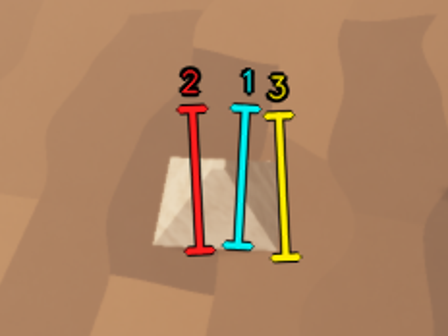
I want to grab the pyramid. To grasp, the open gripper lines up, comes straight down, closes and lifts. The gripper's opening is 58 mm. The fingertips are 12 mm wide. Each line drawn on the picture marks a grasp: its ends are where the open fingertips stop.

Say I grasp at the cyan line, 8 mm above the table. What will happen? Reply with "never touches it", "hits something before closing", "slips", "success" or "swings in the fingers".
slips
